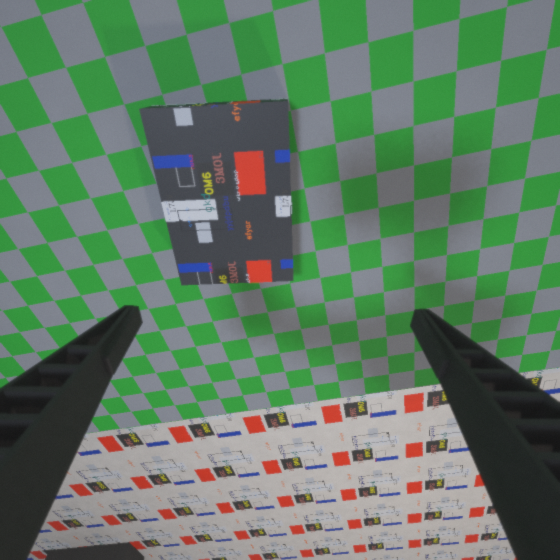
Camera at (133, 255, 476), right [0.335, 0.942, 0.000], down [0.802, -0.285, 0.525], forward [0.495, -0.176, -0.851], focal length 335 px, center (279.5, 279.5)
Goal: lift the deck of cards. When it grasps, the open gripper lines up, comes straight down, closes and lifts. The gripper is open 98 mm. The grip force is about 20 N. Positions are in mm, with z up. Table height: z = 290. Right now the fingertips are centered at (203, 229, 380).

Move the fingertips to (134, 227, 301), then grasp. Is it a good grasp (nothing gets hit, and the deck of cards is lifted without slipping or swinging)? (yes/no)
no
